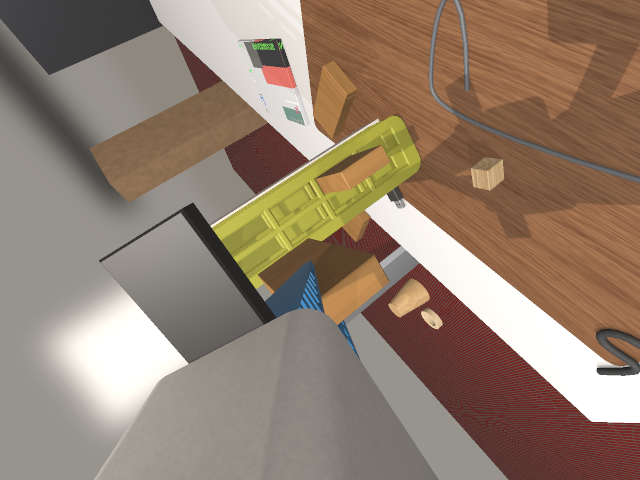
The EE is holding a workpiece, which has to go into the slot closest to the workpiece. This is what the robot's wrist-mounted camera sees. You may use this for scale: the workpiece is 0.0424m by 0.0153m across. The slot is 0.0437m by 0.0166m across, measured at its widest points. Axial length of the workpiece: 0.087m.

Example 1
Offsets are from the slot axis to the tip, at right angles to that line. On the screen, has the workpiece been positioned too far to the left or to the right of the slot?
It has been positioned too far to the right.
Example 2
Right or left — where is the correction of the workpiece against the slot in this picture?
Left
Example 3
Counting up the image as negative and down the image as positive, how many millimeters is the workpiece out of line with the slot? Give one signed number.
-3 mm
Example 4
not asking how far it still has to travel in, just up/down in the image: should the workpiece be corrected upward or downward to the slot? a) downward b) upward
a
